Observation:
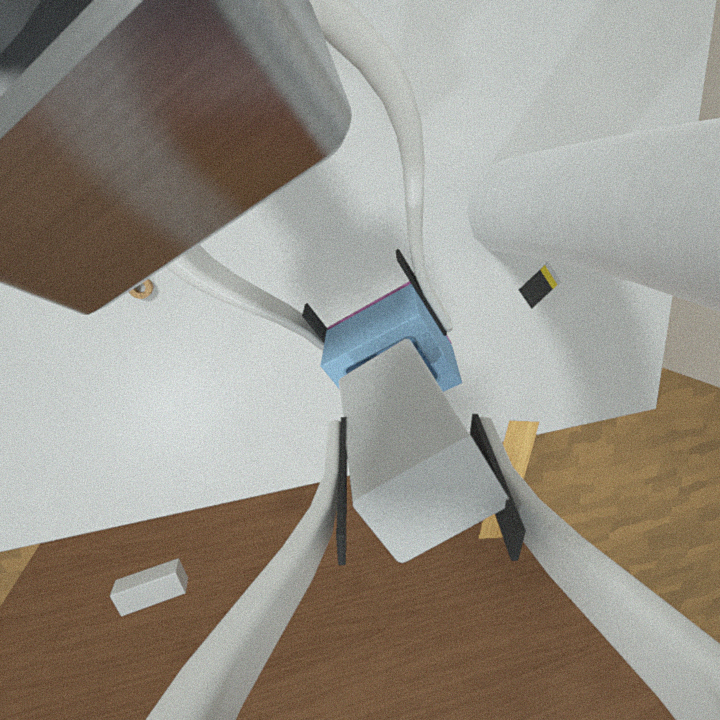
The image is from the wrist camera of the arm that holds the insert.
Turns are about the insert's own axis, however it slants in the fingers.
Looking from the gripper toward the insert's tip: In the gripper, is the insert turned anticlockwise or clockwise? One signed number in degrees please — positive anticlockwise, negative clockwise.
30

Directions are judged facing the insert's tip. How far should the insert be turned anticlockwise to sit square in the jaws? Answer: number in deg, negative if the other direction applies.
30

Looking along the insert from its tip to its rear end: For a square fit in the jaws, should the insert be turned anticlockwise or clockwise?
Anticlockwise

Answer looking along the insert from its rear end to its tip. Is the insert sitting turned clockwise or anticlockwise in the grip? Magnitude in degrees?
Anticlockwise, 30 degrees
